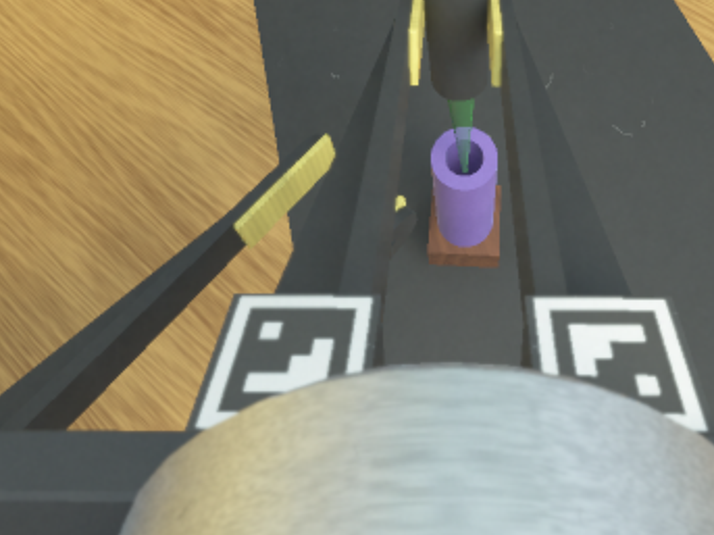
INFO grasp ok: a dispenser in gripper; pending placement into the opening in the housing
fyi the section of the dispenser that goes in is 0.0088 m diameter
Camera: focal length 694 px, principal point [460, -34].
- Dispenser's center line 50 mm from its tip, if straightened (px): [463, 96]
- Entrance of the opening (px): [464, 157]

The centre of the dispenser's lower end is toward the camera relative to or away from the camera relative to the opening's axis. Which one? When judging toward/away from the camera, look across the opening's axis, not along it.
Toward
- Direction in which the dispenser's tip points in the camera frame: [0.03, 0.69, 0.72]
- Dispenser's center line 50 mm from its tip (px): [460, 84]
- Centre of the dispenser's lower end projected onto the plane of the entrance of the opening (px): [464, 171]
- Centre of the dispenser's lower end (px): [464, 170]
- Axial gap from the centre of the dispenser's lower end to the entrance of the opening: 0.9 mm

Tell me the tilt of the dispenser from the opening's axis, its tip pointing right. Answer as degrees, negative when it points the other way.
1
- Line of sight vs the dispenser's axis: 27°

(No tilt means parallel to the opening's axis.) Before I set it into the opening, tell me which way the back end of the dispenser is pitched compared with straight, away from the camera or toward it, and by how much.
Away from the camera by 5°

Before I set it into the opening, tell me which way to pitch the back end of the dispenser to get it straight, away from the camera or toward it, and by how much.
Toward the camera by 5°
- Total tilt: 5°
